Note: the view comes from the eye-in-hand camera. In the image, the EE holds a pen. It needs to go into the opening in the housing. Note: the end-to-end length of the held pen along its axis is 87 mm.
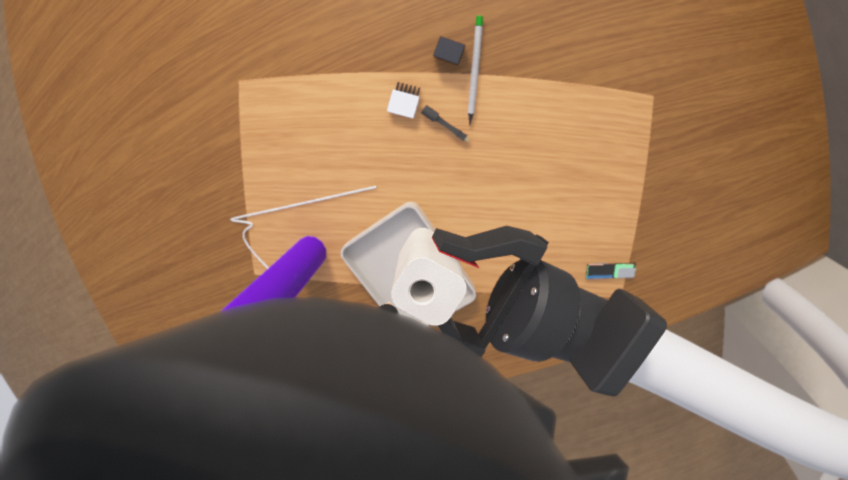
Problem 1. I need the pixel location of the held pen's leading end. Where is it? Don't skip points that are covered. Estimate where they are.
[389, 303]
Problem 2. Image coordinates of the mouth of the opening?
[422, 292]
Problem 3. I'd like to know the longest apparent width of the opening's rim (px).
24 px
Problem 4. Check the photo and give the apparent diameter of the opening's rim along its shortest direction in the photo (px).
22 px
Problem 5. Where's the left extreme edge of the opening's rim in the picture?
[410, 291]
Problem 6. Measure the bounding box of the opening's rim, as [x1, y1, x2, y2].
[410, 281, 433, 303]
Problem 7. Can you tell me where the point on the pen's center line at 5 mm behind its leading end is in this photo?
[388, 307]
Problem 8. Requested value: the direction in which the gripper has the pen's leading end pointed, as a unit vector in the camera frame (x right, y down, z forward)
[-0.02, -0.20, 0.98]
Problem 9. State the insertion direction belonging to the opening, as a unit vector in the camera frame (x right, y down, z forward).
[0.00, -0.25, 0.97]
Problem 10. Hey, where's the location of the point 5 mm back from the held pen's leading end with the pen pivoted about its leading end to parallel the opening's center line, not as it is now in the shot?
[388, 307]
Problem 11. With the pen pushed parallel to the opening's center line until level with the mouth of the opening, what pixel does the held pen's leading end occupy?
[393, 282]
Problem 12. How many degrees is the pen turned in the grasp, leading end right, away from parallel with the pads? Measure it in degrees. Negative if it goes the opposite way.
-1
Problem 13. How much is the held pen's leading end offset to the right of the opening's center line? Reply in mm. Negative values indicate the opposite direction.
-14.4
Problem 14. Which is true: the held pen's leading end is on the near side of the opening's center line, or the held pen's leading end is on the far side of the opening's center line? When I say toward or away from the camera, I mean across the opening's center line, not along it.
Near side
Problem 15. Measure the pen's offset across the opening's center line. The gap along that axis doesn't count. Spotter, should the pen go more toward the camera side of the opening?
No
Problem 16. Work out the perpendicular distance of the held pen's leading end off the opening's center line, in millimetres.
14.9 mm
